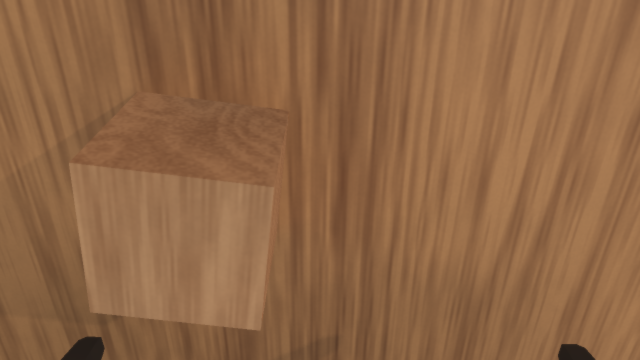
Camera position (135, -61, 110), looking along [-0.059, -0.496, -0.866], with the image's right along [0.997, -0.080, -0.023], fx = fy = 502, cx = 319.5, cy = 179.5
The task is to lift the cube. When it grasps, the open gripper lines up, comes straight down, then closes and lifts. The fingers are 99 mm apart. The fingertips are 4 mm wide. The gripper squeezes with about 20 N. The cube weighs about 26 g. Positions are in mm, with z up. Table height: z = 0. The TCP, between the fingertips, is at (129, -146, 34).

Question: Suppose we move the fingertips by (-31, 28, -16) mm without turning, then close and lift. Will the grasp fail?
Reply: No

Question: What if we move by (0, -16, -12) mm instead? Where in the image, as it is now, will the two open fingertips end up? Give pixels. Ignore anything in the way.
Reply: (139, 349) and (531, 356)

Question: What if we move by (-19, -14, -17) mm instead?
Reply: (73, 333) and (449, 339)
